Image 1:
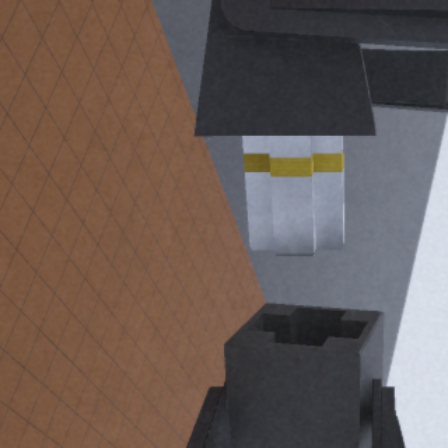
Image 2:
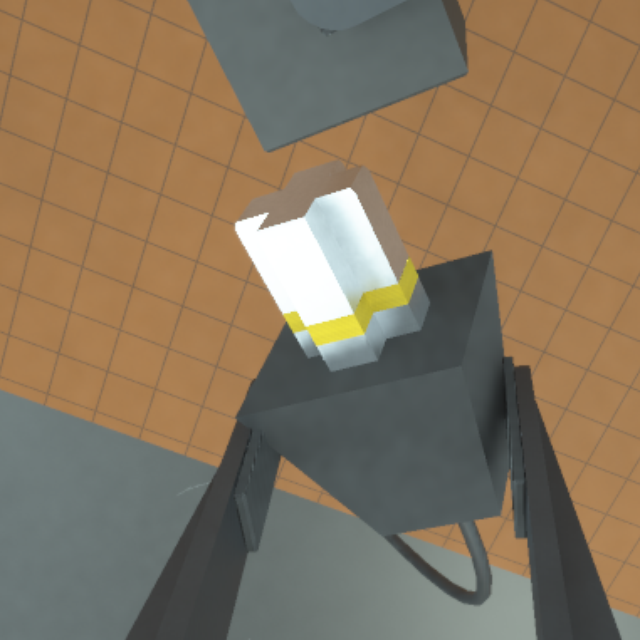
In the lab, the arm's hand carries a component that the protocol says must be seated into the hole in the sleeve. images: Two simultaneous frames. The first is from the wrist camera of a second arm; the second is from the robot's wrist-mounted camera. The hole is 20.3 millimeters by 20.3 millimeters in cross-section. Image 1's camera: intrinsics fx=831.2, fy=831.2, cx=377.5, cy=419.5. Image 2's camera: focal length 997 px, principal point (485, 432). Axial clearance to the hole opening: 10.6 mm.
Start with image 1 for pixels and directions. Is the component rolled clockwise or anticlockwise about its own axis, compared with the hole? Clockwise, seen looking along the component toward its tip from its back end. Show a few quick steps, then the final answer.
Across its tip, its midline runs from (254, 246) to (342, 245)
Matched to the hole, that would run from (256, 244) to (341, 247)
So it's rolled about 11° anticlockwise
Answer: Anticlockwise

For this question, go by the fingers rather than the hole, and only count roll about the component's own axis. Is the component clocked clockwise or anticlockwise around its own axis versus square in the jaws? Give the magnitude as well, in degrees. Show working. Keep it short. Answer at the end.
Across its tip, its midline runs from (254, 246) to (342, 245)
Square in the fingers, that would run from (256, 244) to (341, 247)
So it's rolled about 10° anticlockwise
Answer: Anticlockwise, 10°

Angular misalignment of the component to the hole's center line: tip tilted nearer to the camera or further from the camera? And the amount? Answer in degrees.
0°

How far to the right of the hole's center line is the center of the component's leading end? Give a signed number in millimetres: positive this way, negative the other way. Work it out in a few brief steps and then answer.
Tip at (298, 245), hole at (308, 325)
Gap along the axis ≈ 10.6 mm
Pushed straight in, it lands at (299, 298)
Its miss has a component of 8.8 px to the left
Scale that way ≈ 5.28 px/mm
Offset = 8.8 / 5.28 = 1.7 mm
Answer: -1.7

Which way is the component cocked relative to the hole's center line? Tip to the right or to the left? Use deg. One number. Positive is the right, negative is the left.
1

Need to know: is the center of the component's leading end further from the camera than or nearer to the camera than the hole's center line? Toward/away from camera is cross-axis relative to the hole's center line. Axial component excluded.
Further

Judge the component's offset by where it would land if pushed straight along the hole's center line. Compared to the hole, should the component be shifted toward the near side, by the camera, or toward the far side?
Toward the near side, 16.6 mm.
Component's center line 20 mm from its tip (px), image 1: (293, 137)
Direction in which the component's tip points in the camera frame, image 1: [0.00, 0.91, 0.42]
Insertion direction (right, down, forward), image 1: [-0.02, 0.90, 0.43]
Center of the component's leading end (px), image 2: (299, 193)
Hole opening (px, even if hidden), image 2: (373, 85)
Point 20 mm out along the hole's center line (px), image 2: (437, 234)
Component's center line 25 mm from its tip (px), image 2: (377, 346)
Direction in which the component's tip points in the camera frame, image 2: [-0.35, -0.75, -0.56]
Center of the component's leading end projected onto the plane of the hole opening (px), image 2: (260, 117)

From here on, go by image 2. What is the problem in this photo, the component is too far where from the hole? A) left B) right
A

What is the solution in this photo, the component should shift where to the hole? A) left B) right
B

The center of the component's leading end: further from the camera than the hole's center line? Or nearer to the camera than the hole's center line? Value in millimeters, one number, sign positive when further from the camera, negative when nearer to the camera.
9.2

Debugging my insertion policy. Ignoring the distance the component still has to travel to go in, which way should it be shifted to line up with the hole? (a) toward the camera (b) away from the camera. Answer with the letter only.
a
